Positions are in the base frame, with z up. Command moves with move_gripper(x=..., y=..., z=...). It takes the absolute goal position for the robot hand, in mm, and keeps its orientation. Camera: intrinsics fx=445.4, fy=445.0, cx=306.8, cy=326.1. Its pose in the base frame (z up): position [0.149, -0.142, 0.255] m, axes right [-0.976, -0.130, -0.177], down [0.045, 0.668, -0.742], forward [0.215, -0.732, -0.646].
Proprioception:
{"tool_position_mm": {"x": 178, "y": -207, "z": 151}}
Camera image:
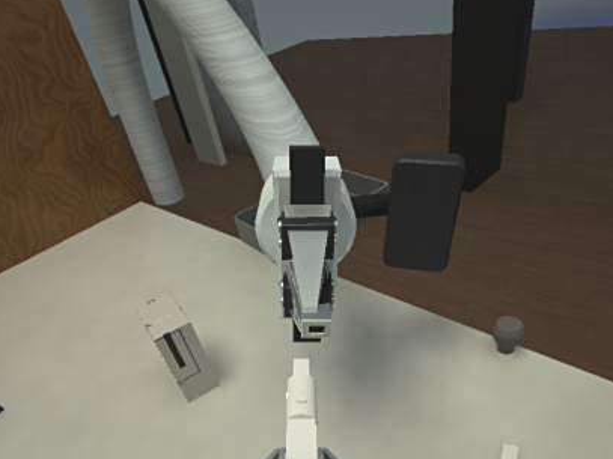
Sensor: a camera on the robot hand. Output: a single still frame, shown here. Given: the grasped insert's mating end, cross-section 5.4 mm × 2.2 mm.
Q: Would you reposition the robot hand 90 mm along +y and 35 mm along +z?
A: move_gripper(x=178, y=-117, z=186)
